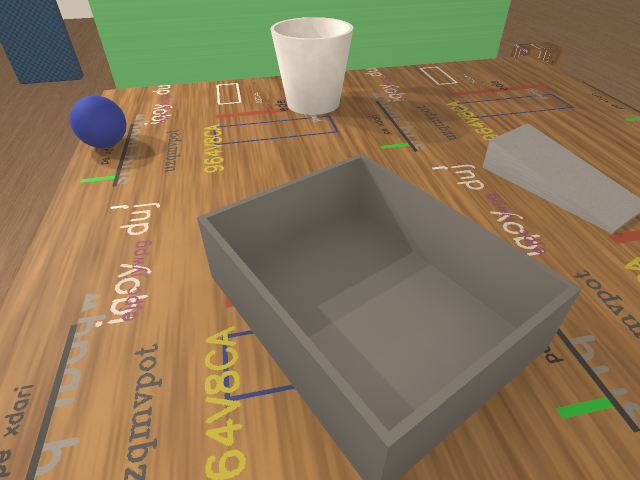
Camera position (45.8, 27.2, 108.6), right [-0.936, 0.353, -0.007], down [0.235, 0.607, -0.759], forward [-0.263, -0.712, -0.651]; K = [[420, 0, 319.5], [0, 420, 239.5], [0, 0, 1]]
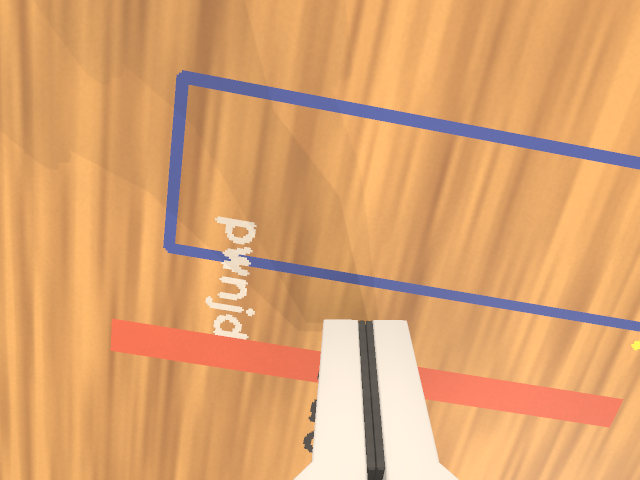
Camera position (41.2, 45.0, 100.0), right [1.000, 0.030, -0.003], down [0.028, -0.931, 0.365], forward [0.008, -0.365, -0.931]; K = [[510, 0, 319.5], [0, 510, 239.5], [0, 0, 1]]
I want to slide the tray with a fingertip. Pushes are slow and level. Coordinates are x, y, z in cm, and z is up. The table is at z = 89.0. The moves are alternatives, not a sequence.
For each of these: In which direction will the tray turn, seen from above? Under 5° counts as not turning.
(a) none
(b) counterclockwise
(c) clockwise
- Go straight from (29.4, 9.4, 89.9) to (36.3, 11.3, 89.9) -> b
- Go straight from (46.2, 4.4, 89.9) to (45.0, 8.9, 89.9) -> b
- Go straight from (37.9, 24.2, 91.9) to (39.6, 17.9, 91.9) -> c
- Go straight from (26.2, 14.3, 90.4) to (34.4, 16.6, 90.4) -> c
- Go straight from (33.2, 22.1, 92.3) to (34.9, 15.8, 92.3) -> b
